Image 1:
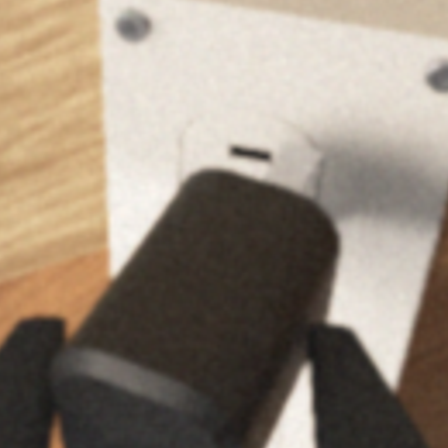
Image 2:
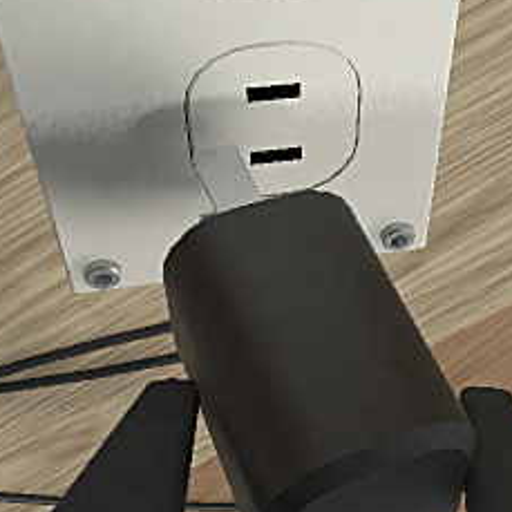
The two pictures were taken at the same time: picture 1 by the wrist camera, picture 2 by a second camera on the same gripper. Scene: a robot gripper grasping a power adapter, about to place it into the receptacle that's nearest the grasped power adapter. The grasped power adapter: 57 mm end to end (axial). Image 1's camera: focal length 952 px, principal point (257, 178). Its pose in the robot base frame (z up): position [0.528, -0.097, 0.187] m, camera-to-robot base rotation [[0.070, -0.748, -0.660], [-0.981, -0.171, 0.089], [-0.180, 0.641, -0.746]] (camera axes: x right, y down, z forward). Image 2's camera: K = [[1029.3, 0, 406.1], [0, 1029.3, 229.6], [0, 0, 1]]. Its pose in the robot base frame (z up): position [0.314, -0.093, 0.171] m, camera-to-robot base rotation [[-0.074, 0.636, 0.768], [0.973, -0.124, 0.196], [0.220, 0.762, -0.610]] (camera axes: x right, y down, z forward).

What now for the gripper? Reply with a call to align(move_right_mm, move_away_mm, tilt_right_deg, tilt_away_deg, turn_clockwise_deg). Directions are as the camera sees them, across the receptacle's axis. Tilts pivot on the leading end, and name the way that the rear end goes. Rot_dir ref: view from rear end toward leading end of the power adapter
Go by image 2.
align(9.6, -5.6, -12, 0, 0)
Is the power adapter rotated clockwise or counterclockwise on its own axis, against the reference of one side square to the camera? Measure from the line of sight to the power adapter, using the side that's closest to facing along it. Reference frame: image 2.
Clockwise
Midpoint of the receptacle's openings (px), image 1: (248, 181)
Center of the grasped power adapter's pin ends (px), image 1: (300, 178)
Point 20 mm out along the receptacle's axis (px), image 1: (224, 263)
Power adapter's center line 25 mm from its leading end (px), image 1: (240, 281)
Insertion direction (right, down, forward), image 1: [0.18, -0.64, 0.75]
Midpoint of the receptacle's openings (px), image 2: (275, 125)
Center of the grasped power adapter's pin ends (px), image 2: (216, 181)
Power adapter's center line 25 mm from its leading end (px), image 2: (277, 312)
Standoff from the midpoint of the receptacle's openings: 4 mm
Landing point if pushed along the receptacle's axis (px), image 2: (213, 162)
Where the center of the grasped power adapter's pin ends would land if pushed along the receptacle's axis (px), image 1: (304, 163)
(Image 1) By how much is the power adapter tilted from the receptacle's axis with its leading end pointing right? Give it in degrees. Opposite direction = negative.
+12
